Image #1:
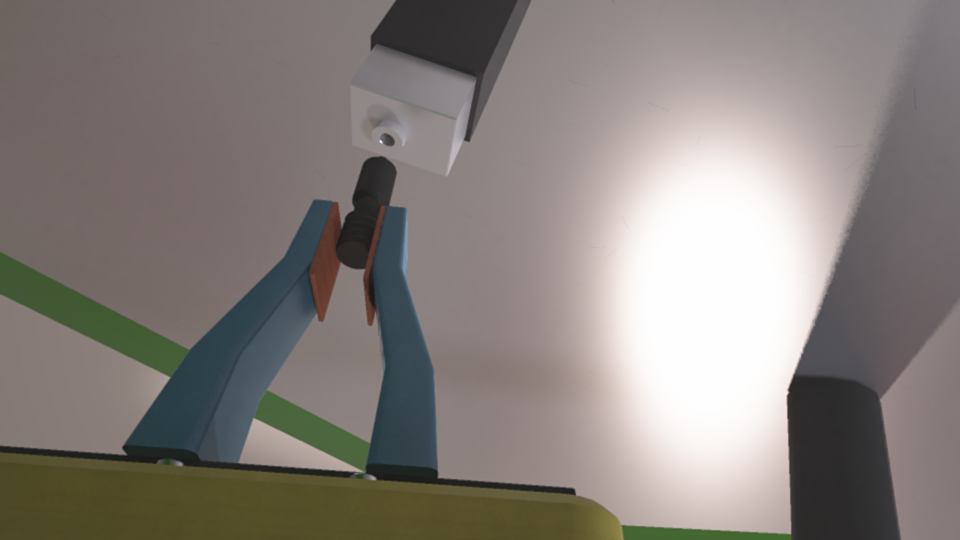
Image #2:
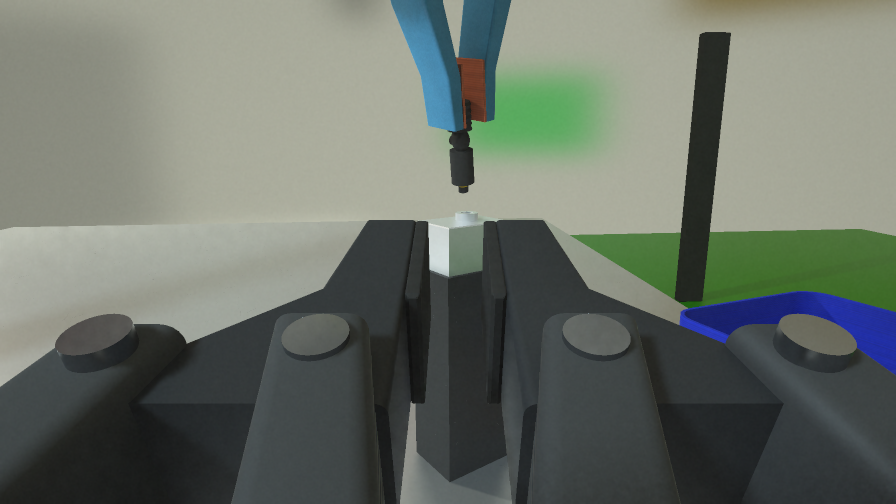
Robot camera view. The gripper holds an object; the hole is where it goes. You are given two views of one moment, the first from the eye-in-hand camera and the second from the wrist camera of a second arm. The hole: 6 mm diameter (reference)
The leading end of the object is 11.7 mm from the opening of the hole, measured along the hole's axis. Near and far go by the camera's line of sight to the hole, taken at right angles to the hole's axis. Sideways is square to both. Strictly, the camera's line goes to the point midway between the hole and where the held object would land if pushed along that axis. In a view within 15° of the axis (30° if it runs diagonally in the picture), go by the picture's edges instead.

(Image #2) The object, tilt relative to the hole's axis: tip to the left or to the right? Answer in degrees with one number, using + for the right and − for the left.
+3
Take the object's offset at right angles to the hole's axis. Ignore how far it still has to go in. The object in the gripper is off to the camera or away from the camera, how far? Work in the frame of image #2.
To the camera, 2.1 mm.
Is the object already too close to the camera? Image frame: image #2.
Yes
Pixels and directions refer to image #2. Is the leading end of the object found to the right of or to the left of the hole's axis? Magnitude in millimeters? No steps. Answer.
left, 1.6 mm
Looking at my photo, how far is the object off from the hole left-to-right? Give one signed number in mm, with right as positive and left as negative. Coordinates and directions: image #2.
-1.6 mm
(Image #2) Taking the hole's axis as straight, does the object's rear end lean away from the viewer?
no
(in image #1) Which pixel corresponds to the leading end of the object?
(381, 162)
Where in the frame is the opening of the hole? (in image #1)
(387, 140)
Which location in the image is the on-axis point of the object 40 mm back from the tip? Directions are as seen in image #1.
(360, 239)
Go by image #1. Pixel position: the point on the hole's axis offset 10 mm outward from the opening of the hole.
(376, 158)
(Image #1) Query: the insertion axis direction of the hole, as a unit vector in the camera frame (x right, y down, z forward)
[0.27, -0.78, 0.56]
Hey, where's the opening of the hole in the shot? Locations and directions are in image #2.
(466, 212)
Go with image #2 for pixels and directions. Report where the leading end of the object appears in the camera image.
(463, 191)
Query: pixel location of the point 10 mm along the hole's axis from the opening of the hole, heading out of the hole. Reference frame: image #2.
(466, 194)
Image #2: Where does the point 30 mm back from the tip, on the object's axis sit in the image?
(460, 136)
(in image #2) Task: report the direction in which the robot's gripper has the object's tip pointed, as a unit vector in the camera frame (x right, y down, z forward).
[0.06, 0.88, 0.48]
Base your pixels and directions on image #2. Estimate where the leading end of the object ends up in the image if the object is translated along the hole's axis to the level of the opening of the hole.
(463, 213)
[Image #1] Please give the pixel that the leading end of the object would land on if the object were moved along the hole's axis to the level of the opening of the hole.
(393, 140)
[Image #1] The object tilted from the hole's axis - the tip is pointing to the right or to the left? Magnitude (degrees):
left, 8°
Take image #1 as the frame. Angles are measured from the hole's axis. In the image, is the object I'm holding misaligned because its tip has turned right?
No
